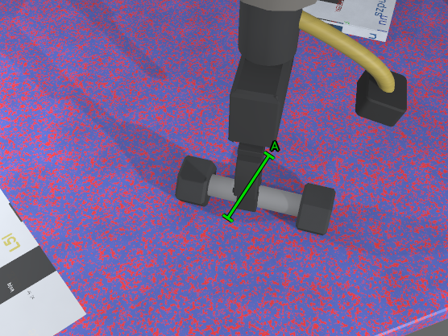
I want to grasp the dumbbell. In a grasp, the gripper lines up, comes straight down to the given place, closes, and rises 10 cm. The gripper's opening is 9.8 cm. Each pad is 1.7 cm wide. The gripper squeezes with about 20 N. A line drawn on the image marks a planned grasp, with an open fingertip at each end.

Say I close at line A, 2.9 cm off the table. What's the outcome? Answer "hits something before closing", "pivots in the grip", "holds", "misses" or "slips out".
slips out
